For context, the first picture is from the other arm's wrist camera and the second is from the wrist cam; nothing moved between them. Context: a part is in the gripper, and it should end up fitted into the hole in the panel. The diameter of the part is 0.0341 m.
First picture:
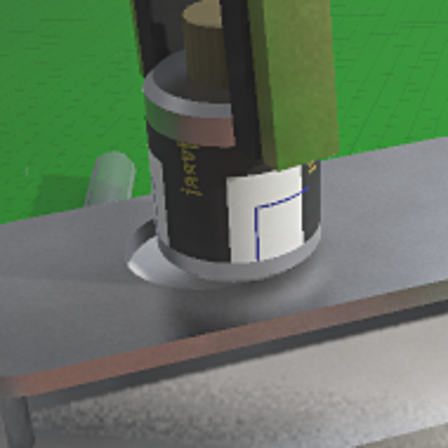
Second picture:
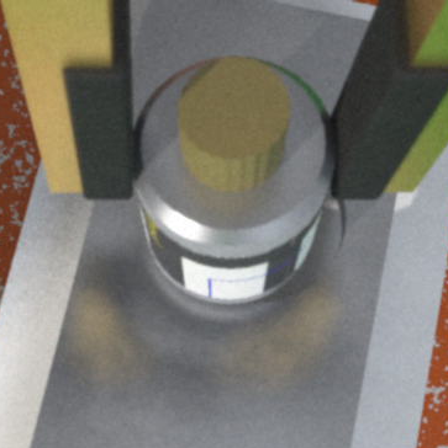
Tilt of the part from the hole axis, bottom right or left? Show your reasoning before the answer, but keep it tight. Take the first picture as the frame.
Bottom at (239, 240)
20 mm back along its center line: (235, 156)
If it were straight, that would be at (229, 153)
The difference has a component of 4.7 px right
At about 4.97 px/mm, that's 4.7 / 4.97 = 0.9 mm
Its upper end leans asin(0.9 / 20) = 3° that way, so its bottom points left
=> left
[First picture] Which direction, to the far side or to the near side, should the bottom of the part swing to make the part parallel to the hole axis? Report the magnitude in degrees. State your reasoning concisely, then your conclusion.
Bottom at (239, 240)
20 mm back along its center line: (235, 156)
If it were straight, that would be at (229, 153)
The difference has a component of 2.7 px to the near side
At about 2.03 px/mm, that's 2.7 / 2.03 = 1.3 mm
Its upper end leans asin(1.3 / 20) = 4° that way, so its bottom points to the far side
=> near side, 4°
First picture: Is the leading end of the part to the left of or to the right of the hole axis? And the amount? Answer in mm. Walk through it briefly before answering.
Bottom at (239, 240), hole at (214, 241)
Gap along the axis ≈ 1.4 mm
Pushed straight in, it lands at (240, 246)
Its miss has a component of 24.4 px right
Scale that way ≈ 4.75 px/mm
Offset = 24.4 / 4.75 = 5.1 mm
=> right, 5.1 mm
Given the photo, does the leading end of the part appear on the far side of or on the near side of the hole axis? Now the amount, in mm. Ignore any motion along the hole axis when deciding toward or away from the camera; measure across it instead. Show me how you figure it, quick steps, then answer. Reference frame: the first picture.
The first picture: bottom at (239, 240), hole at (214, 241)
The second picture: bottom at (229, 227), hole at (254, 215)
Let g be the gap along the axis, d the offset away from the first picture's camera, and s the offset to the right in the first picture
s ≈ 5.1 mm
In the first picture it looks -0.6 mm out along the axis: 0.88 g + 0.48 d - 0.01 s = -0.6
In the second picture it looks -4.2 mm across the axis (right is positive): 1.0 d - 0.09 s = -4.2
Solving: g = 1.4 mm, d = -3.7 mm
=> near side, 3.7 mm
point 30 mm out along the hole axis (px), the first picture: (199, 110)
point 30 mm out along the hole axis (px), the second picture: (275, 149)
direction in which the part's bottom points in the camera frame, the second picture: [0.08, 0.20, 0.98]
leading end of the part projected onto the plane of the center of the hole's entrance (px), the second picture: (228, 229)
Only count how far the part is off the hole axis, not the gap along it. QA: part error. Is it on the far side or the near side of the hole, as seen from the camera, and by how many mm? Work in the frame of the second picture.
Near side, 4.6 mm
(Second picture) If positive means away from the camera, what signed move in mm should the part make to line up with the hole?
+4.6 mm
